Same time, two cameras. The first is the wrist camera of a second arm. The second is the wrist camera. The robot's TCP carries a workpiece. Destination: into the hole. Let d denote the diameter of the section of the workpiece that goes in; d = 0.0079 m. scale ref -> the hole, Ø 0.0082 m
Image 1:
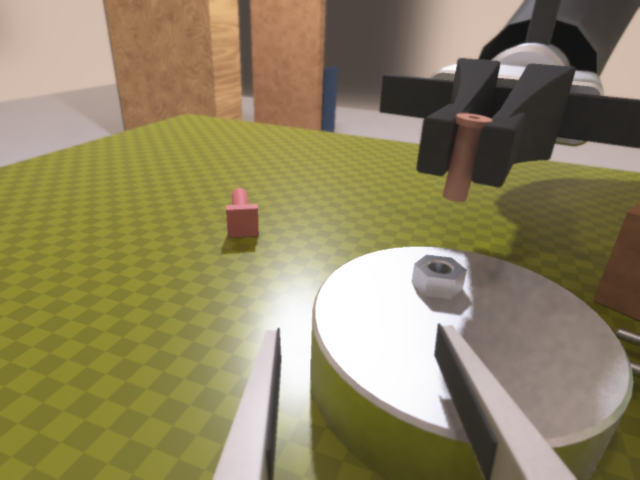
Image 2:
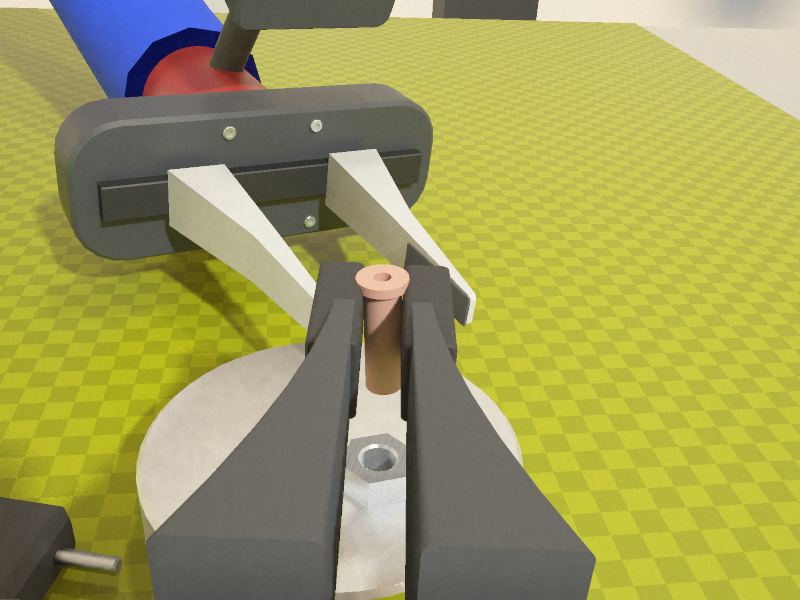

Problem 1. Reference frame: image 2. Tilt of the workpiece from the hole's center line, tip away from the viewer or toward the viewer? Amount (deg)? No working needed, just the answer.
Away, 1°
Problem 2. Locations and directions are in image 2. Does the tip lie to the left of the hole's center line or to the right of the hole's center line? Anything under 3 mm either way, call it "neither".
neither
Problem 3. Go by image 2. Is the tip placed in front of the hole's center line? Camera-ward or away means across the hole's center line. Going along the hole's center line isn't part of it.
Yes
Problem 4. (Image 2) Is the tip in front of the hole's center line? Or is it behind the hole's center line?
In front
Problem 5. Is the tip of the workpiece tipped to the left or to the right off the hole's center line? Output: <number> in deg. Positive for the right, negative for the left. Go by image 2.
3
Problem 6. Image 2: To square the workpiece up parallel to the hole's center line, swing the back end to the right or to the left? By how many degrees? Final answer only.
Right, 3°
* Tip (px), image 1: [454, 197]
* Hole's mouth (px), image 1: [440, 266]
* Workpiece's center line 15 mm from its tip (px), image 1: [465, 153]
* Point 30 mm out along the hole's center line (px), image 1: [455, 185]
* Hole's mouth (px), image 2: [378, 457]
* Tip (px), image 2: [383, 383]
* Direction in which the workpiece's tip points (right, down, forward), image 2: [0.00, 0.86, 0.52]
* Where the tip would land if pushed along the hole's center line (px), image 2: [379, 470]
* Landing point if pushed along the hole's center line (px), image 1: [442, 261]
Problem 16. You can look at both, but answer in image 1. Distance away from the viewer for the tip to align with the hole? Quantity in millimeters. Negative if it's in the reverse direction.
-4
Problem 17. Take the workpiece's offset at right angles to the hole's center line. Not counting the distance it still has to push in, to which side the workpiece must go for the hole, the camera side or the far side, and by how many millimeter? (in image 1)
To the camera side, 4 mm.
